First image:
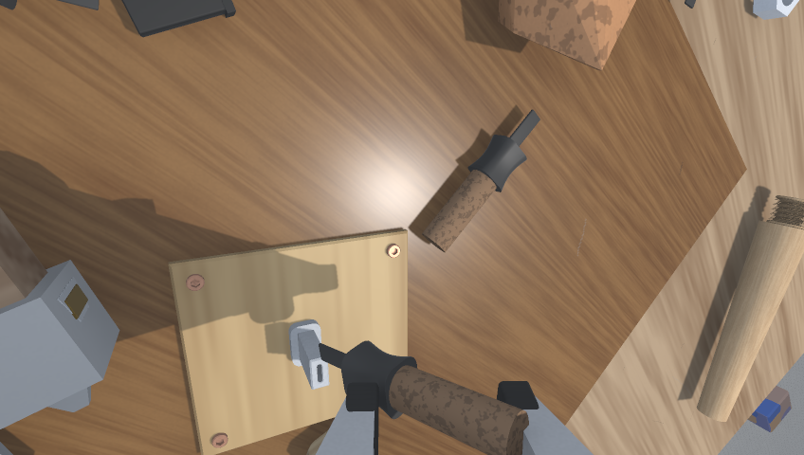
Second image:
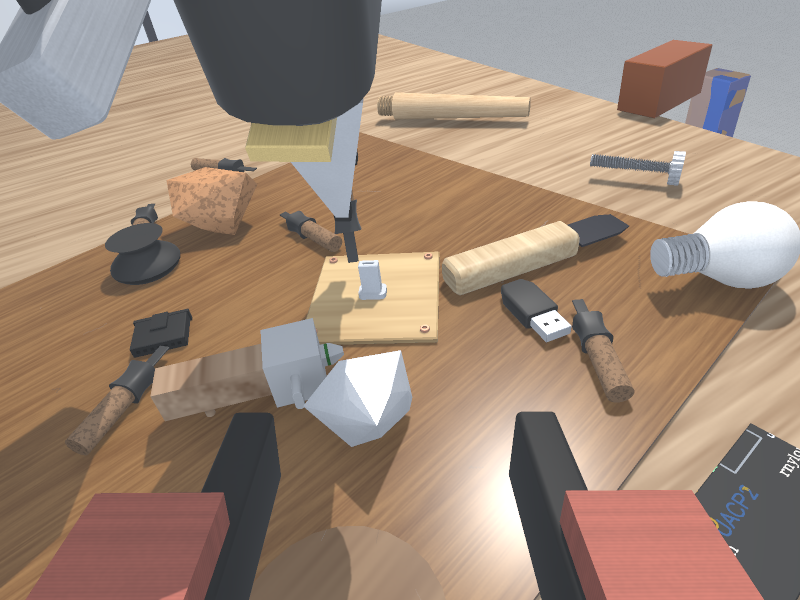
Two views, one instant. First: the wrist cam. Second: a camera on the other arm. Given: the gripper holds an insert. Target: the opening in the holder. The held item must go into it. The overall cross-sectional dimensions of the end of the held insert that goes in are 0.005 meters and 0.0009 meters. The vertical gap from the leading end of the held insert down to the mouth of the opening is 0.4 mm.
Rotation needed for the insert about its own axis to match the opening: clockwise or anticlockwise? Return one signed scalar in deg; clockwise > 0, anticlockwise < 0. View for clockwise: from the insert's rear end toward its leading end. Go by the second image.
4.6

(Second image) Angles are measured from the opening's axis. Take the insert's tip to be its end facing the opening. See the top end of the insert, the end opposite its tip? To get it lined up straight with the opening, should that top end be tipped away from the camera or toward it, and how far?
Toward the camera, 25.7 degrees.

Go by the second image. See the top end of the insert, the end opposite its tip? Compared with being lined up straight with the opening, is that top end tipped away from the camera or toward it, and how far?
Away from the camera, 25.7 degrees.

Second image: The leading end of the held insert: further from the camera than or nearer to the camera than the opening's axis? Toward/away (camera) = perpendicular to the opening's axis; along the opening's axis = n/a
further

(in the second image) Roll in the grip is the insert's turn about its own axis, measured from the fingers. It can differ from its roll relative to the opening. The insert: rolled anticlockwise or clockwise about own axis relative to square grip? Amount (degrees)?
anticlockwise, 10.5 deg

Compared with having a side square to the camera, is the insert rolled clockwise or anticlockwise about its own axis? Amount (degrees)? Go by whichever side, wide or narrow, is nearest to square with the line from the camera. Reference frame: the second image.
Can't tell exactly from this view: somewhere between 29.0 deg clockwise and 10.0 deg anticlockwise. I'd look again from closer, or from another side.

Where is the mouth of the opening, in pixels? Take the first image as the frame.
(319, 373)

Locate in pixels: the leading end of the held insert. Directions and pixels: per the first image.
(321, 351)

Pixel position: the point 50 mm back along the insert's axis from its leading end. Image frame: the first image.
(497, 428)

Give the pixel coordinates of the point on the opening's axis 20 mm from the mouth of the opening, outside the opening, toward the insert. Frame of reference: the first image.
(342, 424)

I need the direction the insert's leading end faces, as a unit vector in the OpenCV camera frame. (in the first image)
[-0.76, -0.09, 0.64]

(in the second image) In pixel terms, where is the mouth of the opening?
(368, 262)

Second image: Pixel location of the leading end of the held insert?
(353, 262)

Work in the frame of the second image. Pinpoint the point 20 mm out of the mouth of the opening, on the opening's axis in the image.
(361, 225)

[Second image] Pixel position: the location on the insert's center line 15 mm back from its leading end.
(348, 229)

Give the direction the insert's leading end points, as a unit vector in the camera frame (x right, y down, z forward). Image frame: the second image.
[0.15, 0.96, 0.22]

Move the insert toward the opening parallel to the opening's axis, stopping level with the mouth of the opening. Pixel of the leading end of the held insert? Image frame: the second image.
(353, 262)

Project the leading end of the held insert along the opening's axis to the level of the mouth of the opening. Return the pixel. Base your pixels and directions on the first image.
(320, 350)
